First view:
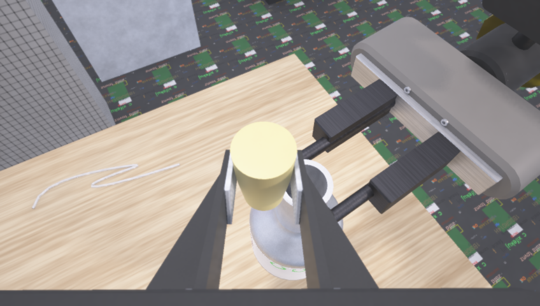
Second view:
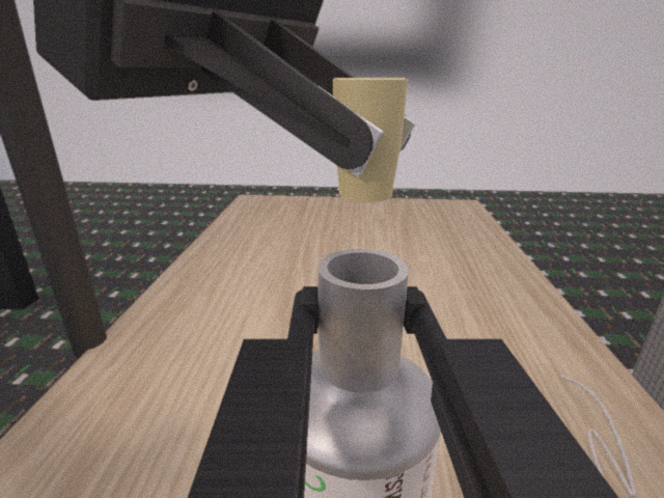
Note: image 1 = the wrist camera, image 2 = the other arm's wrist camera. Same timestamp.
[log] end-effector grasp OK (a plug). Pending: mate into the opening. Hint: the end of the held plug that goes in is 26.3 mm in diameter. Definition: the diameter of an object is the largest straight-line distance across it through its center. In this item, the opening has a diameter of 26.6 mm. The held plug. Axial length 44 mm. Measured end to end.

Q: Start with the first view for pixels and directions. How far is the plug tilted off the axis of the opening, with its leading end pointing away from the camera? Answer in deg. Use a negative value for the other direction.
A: 0
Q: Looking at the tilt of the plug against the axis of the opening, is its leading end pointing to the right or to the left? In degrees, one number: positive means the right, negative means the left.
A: 0
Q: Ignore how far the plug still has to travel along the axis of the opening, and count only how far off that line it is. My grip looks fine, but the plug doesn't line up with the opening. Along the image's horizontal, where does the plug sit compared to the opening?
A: To the left of it.
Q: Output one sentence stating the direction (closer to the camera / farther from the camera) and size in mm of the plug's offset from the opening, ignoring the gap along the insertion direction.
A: The plug is 18 mm closer to the camera.
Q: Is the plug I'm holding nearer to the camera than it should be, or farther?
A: It's nearer than it should be.
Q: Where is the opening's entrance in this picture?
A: (305, 183)
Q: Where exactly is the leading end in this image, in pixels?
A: (263, 191)
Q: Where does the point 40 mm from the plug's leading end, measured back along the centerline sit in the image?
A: (263, 154)
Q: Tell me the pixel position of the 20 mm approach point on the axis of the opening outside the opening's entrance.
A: (309, 168)
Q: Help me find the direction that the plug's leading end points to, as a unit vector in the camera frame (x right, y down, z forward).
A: [-0.02, 0.50, 0.86]
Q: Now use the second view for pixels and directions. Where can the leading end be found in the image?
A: (365, 194)
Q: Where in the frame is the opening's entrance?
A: (362, 267)
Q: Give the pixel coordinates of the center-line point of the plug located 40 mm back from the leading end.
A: (369, 91)
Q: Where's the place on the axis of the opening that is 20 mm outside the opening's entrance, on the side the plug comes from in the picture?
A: (364, 216)
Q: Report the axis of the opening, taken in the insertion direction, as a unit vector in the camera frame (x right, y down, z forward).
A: [0.00, 0.91, 0.42]
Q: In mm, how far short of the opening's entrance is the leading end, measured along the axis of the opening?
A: 19 mm
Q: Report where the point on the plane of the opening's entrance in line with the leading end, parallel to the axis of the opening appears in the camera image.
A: (363, 237)
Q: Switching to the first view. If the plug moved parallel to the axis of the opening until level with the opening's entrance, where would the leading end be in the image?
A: (263, 204)
